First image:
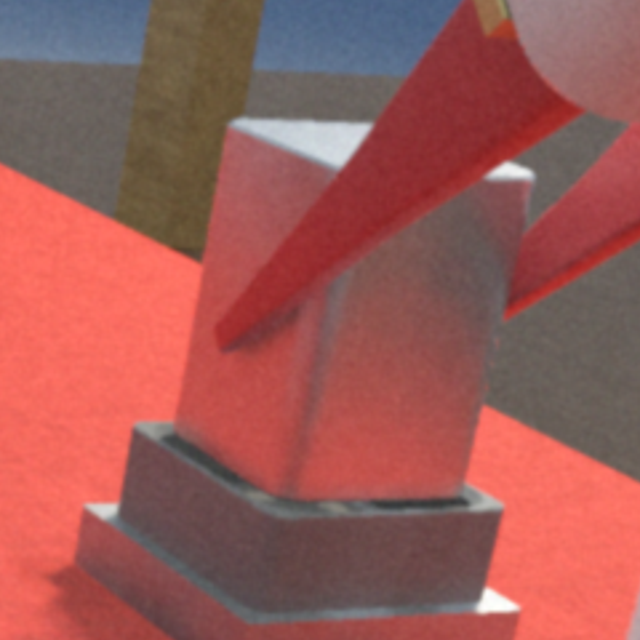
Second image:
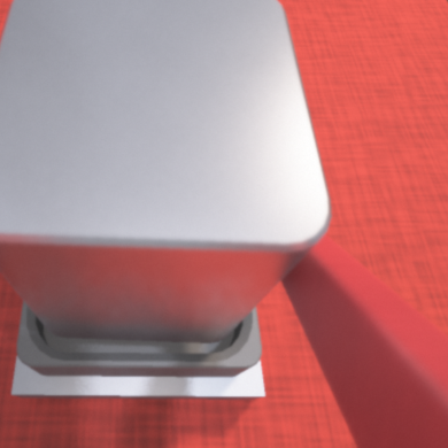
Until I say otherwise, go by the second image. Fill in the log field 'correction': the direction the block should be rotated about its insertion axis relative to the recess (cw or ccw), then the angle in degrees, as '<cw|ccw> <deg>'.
ccw 2

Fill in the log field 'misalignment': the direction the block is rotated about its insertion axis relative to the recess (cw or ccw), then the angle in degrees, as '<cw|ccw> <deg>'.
cw 2
